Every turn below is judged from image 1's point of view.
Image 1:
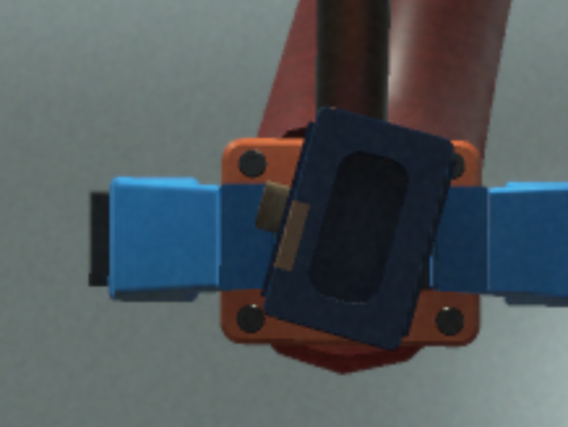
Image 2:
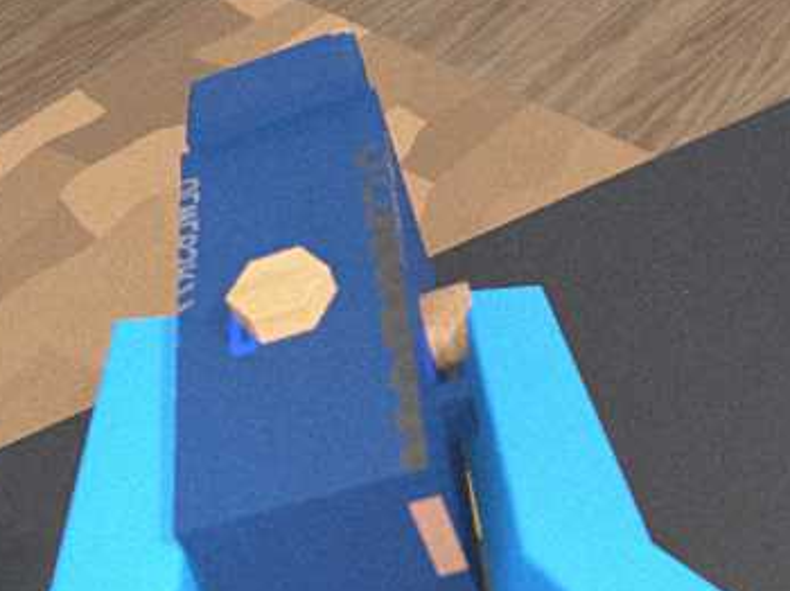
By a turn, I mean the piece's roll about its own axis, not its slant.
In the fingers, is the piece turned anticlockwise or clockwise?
Clockwise
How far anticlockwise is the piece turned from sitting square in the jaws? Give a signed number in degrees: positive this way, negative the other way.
-15.0
